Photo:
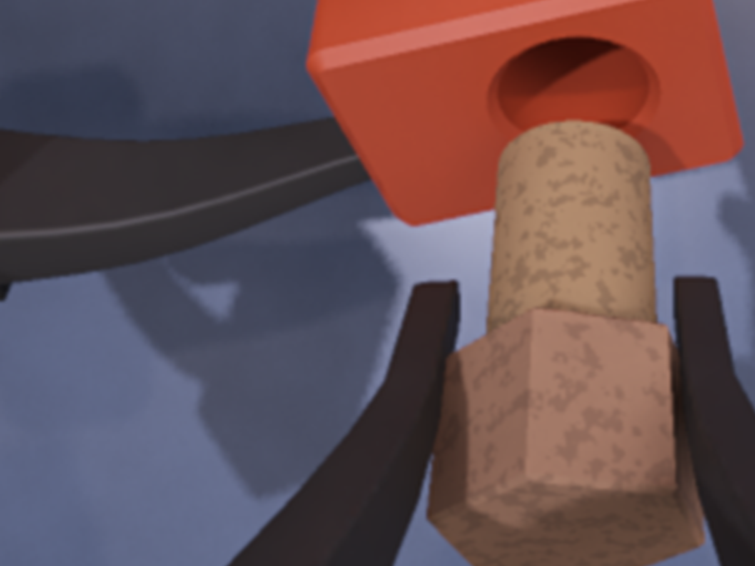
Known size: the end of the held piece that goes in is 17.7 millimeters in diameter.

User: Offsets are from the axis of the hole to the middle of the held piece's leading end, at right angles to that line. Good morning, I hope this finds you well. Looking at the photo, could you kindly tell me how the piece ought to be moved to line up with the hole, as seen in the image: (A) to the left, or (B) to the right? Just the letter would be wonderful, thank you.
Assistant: B

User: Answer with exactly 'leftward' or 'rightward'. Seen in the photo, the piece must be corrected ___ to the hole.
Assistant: rightward

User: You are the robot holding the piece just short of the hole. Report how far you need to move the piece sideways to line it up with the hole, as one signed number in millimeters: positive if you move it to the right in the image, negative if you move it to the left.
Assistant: +0.6 mm

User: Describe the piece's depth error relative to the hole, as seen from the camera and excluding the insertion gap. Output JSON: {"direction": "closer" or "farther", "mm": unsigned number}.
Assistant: {"direction": "farther", "mm": 5.8}

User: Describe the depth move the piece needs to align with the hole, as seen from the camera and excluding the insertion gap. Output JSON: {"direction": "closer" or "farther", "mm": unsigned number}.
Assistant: {"direction": "closer", "mm": 5.8}

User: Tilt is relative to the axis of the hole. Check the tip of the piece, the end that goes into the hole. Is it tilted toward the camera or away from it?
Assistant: Toward the camera

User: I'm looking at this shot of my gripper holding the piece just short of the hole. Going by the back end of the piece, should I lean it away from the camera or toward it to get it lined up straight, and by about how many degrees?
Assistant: Toward the camera, 2°

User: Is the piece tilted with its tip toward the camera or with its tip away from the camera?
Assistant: It's tilted 2° with its tip toward the camera.

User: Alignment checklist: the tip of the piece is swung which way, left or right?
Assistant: right

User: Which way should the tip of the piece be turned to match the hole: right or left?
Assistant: Left
